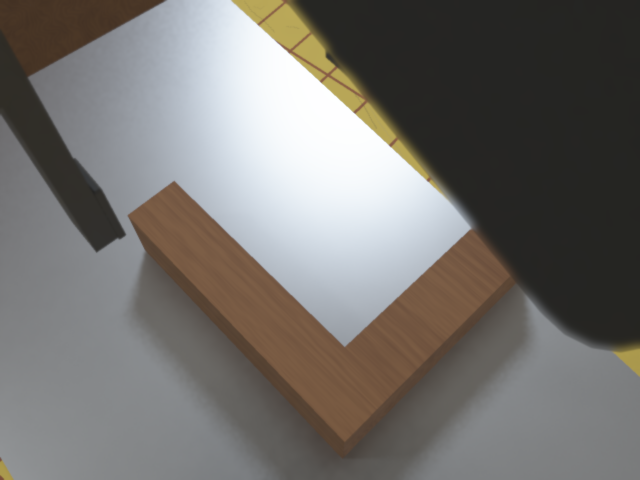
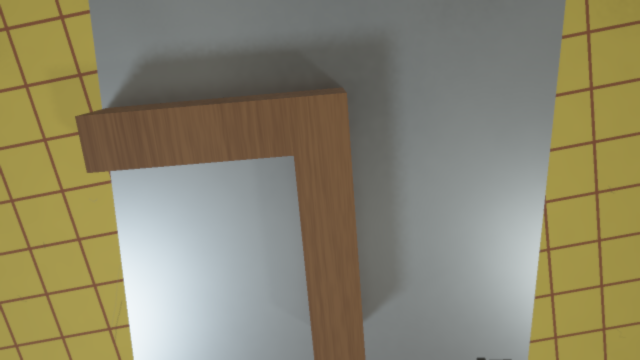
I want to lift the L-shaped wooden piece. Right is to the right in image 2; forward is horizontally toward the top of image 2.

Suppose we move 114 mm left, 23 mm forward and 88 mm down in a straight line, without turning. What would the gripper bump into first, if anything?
Nothing
